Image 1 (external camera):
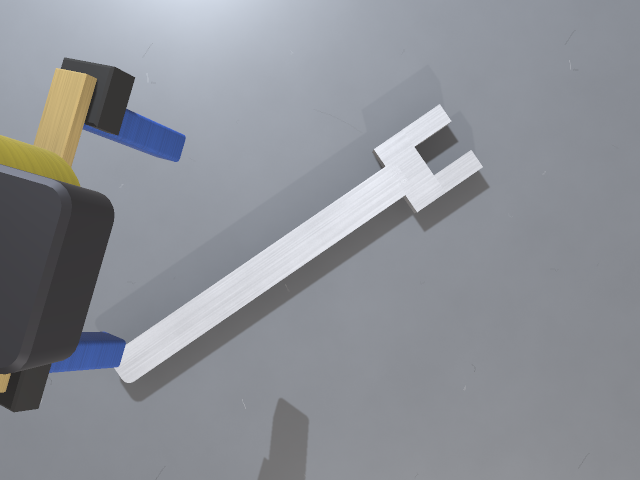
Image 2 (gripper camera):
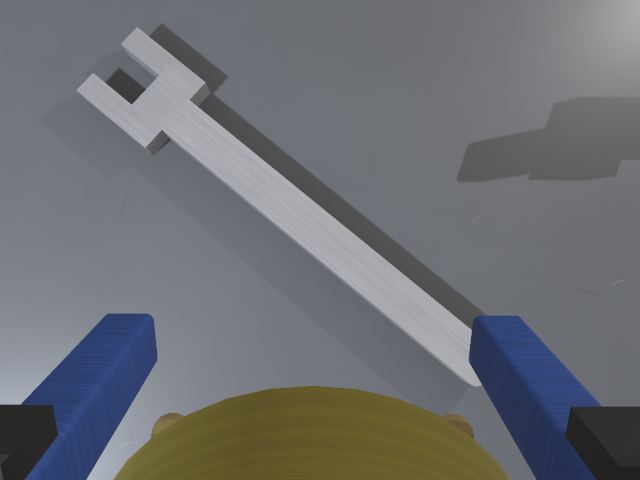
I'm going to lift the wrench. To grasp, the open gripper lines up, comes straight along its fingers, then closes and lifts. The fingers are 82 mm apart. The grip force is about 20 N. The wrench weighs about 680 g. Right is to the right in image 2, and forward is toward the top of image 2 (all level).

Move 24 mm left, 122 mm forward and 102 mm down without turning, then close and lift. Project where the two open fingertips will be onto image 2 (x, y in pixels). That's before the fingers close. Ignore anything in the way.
(187, 80) and (348, 82)

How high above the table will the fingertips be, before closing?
31 mm

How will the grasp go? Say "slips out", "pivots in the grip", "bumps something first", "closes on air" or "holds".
closes on air

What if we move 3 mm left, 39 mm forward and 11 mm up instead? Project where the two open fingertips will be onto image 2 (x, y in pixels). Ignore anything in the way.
(136, 181) and (463, 183)

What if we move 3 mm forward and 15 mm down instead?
(174, 322) and (452, 323)
